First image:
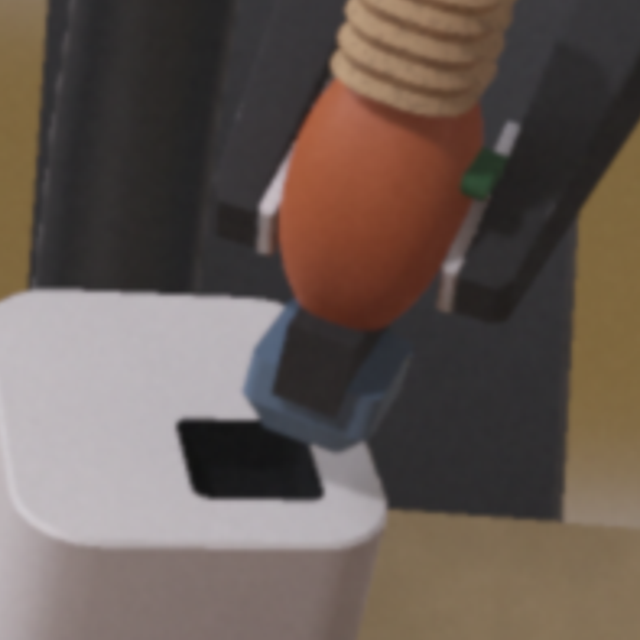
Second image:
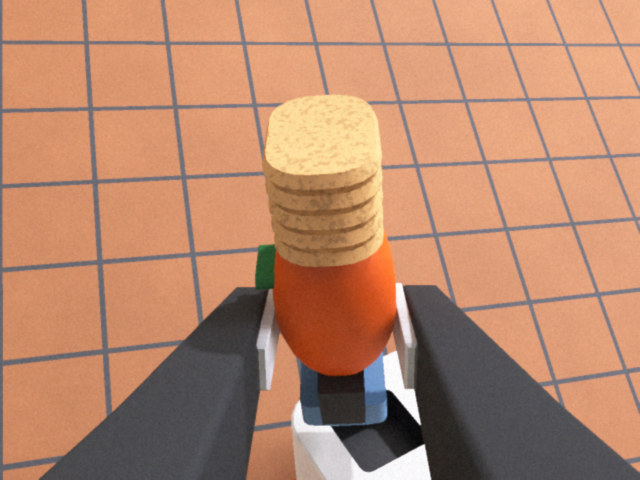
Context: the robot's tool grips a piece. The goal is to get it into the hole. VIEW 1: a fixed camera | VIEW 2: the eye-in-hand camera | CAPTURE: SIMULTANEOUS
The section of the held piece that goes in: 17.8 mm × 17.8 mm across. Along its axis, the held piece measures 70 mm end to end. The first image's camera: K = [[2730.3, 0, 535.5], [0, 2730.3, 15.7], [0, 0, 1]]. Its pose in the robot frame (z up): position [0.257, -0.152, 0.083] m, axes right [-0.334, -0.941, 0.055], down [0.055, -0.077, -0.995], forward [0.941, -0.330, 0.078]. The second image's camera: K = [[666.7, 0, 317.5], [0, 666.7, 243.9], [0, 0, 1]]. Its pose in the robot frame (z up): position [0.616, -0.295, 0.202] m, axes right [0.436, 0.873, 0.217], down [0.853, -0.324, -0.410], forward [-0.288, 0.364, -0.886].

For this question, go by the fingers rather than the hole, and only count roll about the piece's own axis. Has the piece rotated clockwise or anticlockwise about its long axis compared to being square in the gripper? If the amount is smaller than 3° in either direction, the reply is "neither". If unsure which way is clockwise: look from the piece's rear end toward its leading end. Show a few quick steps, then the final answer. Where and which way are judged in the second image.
Across its leading end, its midline runs from [319, 404] to [370, 402]
Square in the fingers, that would run from [319, 404] to [370, 402]
So it's rolled about 0°
Answer: neither
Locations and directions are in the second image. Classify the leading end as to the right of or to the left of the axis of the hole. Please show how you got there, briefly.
Leading end at [345, 403], hole at [377, 428]
Gap along the axis ≈ 9.1 mm
Pushed straight in, it lands at [345, 428]
Its miss has a component of 31.7 px to the left
Scale that way ≈ 4.33 px/mm
Offset = 31.7 / 4.33 = 7.3 mm
Answer: Left
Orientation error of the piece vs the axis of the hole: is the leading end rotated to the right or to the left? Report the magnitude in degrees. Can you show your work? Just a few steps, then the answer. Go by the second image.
Leading end at [345, 403]
50 mm back along its center line: [329, 229]
If it were straight, that would be at [341, 222]
The difference has a component of 11.7 px to the left
At about 5.67 px/mm, that's 11.7 / 5.67 = 2.1 mm
Its rear end leans asin(2.1 / 50) = 2° that way, so its leading end points to the right
Answer: Right, 2°
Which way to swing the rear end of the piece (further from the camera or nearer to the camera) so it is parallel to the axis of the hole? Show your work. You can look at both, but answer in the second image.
Leading end at [345, 403]
50 mm back along its center line: [329, 229]
If it were straight, that would be at [341, 222]
The difference has a component of 7.1 px nearer to the camera
At about 3.37 px/mm, that's 7.1 / 3.37 = 2.1 mm
Its rear end leans asin(2.1 / 50) = 2° that way, so its leading end points further from the camera
Answer: Further
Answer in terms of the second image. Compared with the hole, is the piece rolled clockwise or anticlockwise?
Clockwise
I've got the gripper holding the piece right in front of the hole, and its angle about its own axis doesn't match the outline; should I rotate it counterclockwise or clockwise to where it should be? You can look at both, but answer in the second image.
Rotate it 30° counterclockwise.
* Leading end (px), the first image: [313, 419]
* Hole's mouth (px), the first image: [249, 458]
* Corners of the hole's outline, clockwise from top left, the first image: [172, 417], [302, 420], [328, 502], [193, 499]
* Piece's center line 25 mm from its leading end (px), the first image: [360, 257]
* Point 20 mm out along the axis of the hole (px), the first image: [276, 333]
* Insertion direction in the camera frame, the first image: [-0.22, 0.88, 0.42]
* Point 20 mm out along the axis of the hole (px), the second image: [378, 370]
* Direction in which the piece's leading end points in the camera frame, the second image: [0.08, 0.76, 0.64]
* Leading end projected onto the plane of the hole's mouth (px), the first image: [301, 476]
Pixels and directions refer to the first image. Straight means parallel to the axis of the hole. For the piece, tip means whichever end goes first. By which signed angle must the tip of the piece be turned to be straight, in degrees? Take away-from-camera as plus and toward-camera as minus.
+2°
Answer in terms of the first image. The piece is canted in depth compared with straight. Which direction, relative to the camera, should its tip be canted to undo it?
Away from the camera
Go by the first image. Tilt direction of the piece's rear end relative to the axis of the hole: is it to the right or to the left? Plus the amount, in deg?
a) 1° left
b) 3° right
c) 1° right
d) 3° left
b
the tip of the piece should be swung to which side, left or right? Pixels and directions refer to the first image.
right
